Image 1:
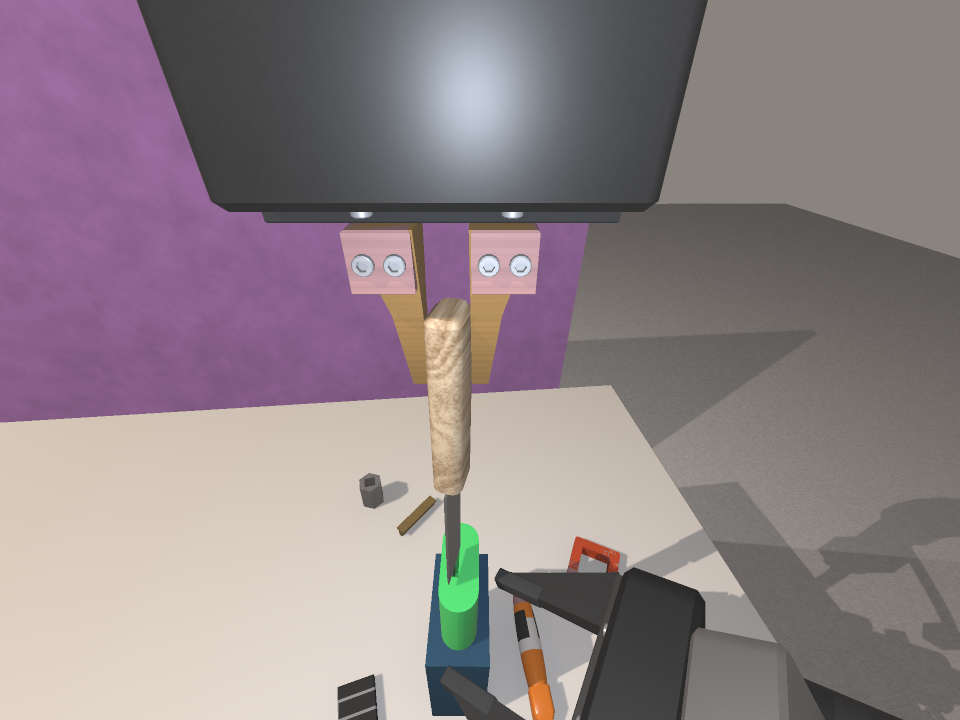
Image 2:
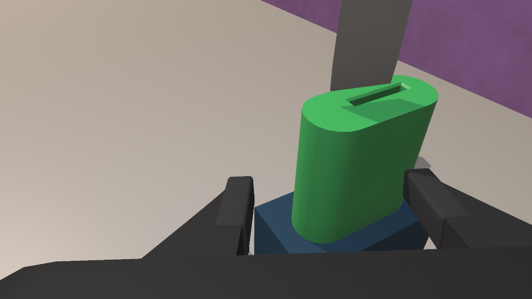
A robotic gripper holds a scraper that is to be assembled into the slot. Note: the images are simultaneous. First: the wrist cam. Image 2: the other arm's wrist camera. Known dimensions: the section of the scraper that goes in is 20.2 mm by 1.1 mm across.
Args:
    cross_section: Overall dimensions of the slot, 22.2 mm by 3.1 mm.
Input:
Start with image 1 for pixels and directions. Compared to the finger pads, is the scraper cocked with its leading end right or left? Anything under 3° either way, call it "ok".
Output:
ok

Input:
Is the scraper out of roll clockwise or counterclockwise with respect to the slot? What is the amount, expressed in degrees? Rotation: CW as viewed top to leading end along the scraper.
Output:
Clockwise, 14°

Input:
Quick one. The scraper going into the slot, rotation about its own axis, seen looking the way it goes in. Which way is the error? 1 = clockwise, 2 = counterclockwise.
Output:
1

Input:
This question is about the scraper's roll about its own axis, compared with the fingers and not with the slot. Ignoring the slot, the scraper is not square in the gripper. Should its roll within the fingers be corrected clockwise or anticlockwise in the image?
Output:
Anticlockwise

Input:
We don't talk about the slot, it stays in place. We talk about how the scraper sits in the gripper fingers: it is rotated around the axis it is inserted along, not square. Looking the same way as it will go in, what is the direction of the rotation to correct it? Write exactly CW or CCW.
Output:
CCW

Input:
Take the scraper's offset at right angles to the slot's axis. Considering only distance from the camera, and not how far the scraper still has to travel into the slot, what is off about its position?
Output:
It is too close to the camera
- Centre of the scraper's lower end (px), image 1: (454, 565)
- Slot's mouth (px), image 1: (456, 554)
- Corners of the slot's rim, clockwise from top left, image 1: (454, 535), (460, 535), (458, 575), (452, 575)
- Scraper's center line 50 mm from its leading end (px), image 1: (453, 507)
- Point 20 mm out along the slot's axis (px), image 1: (456, 534)
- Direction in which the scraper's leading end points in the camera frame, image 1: [-0.03, 0.82, 0.57]
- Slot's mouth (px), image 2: (379, 93)
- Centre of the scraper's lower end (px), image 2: (360, 86)
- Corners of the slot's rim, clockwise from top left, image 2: (348, 99), (401, 83), (408, 87), (355, 104)
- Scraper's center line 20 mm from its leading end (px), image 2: (374, 20)
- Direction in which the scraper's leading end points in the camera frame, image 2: [-0.02, 0.79, 0.62]
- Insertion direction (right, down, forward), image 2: [-0.02, 0.79, 0.62]
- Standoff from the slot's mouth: 4 mm
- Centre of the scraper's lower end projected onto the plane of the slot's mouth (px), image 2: (358, 98)
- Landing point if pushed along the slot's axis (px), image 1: (454, 569)

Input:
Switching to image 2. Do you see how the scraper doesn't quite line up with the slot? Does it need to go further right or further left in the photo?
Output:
It needs to go further right.

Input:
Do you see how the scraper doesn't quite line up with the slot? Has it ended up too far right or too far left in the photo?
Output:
It's ended up too far left.
